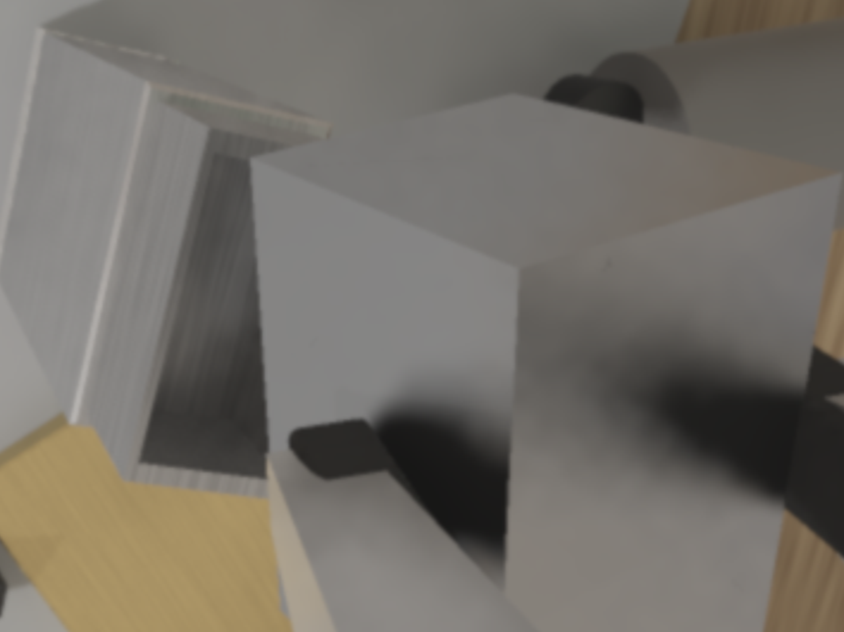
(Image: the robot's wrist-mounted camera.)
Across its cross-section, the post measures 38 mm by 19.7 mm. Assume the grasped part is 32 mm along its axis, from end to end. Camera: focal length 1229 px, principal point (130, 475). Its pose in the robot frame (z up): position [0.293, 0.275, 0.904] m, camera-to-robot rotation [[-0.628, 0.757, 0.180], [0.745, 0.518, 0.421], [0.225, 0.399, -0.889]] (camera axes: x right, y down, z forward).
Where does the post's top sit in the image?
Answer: (251, 328)

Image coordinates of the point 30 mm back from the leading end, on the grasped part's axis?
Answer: (635, 513)

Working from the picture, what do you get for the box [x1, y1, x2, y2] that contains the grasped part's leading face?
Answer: [248, 92, 511, 609]

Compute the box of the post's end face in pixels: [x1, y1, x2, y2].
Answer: [122, 127, 388, 501]

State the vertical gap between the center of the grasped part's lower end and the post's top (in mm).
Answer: 21.8 mm

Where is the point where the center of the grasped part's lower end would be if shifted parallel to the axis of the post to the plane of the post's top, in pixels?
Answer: (302, 300)

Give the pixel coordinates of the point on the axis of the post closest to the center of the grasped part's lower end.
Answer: (327, 399)

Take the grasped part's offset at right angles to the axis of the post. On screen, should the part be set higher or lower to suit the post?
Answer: lower

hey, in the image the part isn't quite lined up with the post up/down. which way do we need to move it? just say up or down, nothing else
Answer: down

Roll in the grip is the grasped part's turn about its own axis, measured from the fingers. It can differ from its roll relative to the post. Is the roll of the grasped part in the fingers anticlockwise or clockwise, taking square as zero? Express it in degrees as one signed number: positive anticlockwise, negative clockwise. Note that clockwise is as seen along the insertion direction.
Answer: 0

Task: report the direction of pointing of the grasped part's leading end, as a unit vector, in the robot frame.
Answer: [0.09, -0.17, -0.98]

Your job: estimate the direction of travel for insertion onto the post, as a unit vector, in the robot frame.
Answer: [0.00, 0.00, -1.00]

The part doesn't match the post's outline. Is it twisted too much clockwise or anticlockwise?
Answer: anticlockwise

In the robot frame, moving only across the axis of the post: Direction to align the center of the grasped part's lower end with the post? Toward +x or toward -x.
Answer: +x

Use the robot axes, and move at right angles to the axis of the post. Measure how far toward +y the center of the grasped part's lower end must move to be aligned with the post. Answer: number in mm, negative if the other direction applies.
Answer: -2.5

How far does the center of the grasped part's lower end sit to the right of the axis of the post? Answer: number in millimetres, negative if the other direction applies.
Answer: 5.5

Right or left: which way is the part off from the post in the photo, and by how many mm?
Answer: Right, 5.5 mm

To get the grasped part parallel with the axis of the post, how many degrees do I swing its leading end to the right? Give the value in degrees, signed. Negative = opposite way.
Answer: 11

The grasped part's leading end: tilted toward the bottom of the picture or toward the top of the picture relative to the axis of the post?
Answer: up

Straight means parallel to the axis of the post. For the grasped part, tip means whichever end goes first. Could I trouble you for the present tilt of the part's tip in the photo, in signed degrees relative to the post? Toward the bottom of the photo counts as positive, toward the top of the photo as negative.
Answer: -2°

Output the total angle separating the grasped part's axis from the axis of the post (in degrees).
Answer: 11°
